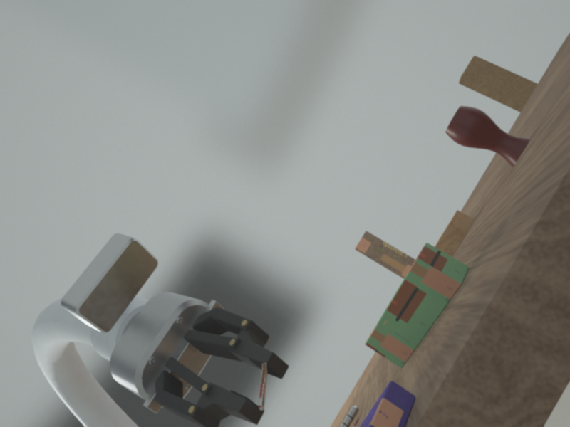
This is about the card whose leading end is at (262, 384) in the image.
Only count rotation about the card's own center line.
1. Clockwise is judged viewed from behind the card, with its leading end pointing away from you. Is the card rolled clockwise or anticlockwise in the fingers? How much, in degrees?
clockwise, 25°
